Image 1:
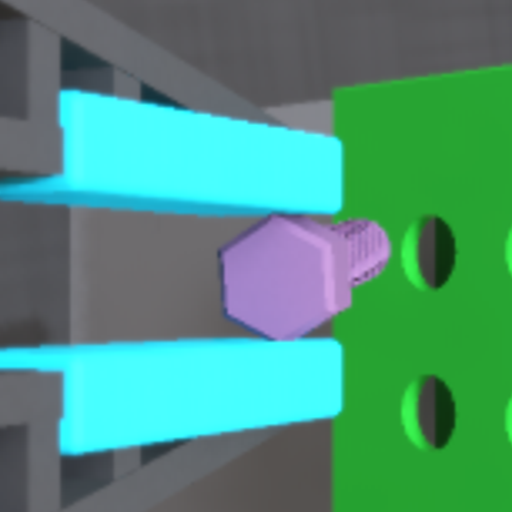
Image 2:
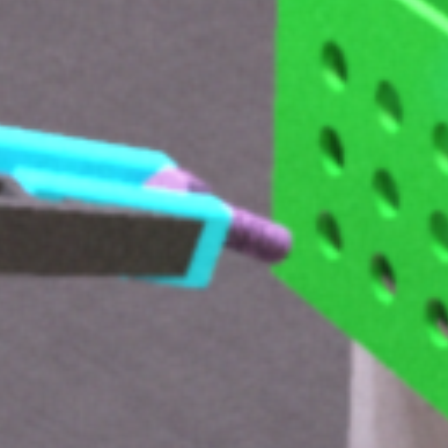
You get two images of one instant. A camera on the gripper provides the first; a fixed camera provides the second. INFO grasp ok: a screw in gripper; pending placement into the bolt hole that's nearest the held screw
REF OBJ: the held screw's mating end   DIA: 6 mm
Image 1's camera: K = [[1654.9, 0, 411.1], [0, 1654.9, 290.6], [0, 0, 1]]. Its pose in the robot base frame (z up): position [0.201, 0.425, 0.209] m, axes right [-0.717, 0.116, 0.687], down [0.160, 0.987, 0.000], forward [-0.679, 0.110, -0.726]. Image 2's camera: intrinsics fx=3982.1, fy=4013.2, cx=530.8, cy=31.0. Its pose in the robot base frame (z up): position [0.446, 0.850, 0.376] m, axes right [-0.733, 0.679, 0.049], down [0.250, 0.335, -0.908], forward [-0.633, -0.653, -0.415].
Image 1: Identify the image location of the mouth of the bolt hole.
(428, 252)
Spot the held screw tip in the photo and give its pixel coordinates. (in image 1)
(360, 249)
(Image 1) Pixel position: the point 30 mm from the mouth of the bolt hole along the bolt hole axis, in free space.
(176, 247)
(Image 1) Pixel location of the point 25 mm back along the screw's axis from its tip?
(282, 278)
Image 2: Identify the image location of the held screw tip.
(278, 247)
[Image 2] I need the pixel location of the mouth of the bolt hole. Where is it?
(328, 234)
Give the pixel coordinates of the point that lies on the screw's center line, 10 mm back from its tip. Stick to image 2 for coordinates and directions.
(235, 229)
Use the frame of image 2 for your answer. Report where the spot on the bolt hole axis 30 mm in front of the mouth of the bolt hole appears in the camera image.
(156, 278)
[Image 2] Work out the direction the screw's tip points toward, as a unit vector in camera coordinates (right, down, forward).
[0.59, 0.30, 0.75]
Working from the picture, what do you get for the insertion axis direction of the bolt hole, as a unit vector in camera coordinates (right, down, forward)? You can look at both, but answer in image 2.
[0.83, -0.19, 0.52]
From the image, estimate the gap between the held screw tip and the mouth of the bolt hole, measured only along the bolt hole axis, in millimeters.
8.9 mm
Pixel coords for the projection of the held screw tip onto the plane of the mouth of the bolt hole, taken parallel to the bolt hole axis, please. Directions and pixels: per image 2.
(328, 234)
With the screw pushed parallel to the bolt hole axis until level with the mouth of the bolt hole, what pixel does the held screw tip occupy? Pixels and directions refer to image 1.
(428, 250)
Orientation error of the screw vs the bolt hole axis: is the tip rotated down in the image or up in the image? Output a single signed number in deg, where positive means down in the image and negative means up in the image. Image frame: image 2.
24
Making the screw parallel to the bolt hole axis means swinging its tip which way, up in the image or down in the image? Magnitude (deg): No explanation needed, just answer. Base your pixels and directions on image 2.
Up, 24°
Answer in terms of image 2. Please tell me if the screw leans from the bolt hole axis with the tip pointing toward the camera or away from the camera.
Away
